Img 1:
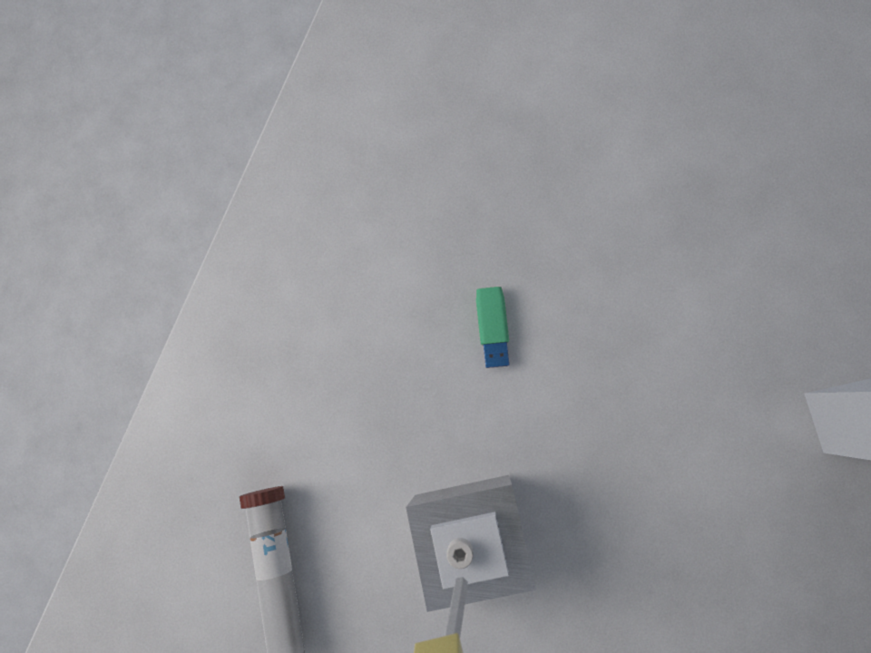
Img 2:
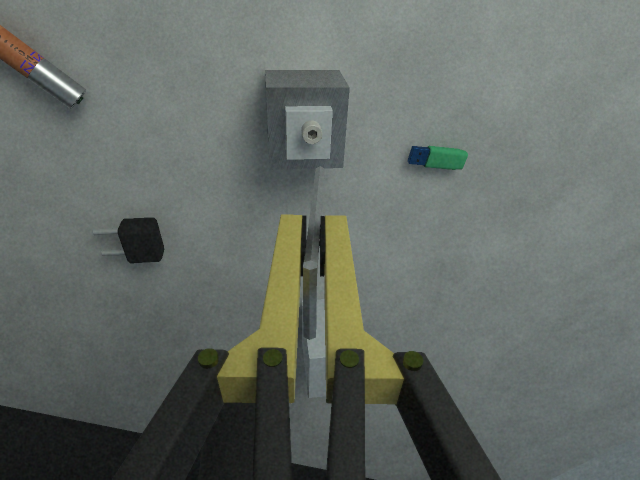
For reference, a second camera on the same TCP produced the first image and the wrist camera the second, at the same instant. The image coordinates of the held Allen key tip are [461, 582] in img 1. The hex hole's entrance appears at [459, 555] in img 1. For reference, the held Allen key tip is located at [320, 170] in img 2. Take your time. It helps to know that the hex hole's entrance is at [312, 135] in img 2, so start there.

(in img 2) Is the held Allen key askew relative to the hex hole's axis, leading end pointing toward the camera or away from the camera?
Away
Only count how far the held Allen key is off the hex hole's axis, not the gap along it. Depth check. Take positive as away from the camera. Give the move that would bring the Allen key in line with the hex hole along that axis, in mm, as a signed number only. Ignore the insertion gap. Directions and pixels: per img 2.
-2
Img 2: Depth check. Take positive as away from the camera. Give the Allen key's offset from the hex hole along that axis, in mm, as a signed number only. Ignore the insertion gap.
+2
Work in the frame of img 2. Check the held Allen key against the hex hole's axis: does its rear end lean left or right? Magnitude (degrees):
Left, 8°
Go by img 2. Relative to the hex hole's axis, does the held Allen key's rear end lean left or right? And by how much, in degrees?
Left, 8°
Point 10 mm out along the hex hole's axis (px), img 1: [458, 562]
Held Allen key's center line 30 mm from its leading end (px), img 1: [453, 632]
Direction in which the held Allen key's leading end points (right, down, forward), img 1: [0.13, -0.04, 0.99]
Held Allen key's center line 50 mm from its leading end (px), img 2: [314, 225]
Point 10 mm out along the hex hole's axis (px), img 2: [314, 142]
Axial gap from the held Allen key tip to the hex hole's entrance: 36 mm
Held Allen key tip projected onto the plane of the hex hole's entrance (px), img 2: [311, 138]
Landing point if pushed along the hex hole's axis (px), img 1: [465, 555]
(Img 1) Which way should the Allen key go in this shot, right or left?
It should go left.
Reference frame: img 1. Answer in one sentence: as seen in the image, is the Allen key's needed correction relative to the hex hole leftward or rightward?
Its needed correction is leftward.
